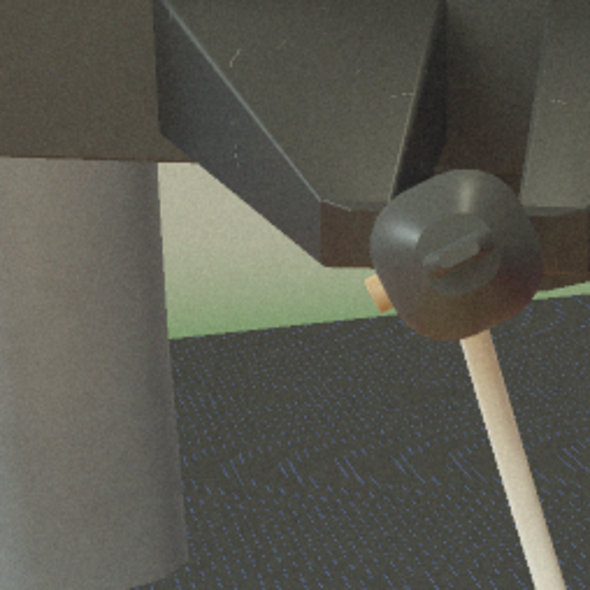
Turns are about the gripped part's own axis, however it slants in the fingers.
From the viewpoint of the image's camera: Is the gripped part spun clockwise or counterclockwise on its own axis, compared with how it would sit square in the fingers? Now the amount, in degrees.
28° counterclockwise
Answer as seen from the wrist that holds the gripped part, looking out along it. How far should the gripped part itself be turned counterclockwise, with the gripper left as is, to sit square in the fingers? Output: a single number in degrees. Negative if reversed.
+28
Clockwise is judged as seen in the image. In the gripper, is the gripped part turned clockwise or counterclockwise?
counterclockwise
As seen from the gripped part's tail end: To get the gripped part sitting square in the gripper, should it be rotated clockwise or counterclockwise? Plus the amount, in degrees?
28° counterclockwise
